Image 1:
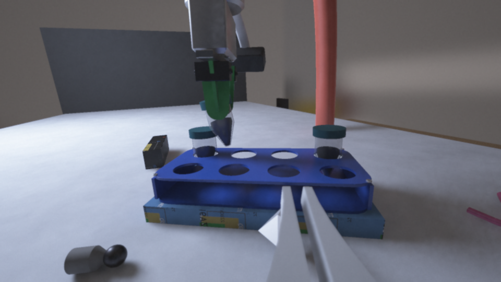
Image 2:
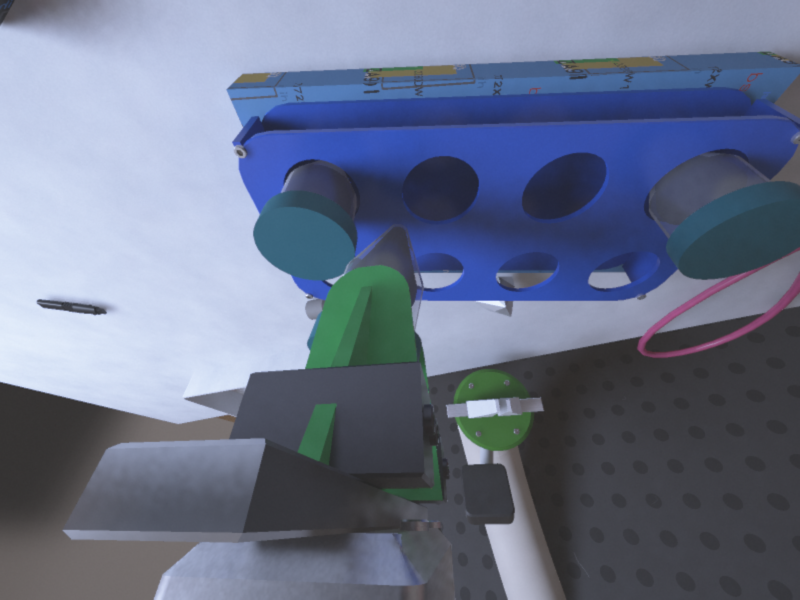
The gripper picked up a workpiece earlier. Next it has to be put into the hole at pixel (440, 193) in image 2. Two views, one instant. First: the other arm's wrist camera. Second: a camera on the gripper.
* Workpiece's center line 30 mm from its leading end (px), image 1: [221, 121]

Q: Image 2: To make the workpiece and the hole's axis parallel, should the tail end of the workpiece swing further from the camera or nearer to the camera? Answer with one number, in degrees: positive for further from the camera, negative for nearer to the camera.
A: -4

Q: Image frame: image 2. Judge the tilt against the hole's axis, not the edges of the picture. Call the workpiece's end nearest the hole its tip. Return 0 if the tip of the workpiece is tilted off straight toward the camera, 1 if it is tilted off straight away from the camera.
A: 0

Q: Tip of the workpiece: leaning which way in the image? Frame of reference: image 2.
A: Right

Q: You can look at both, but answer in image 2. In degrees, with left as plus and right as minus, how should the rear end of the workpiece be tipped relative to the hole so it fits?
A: -10°
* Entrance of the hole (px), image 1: [243, 153]

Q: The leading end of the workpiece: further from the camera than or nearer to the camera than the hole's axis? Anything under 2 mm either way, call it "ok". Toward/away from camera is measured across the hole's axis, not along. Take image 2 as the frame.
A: Further

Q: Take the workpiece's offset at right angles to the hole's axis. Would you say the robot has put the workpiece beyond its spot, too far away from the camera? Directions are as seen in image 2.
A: Yes
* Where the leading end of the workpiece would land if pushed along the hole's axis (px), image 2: [400, 211]
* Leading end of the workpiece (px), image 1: [228, 145]
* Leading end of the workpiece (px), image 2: [399, 230]
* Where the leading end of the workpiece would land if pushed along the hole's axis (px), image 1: [228, 155]
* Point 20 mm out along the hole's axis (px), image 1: [242, 137]
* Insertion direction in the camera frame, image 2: [0.04, -0.80, 0.60]
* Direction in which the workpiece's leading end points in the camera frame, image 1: [0.23, 0.93, 0.30]
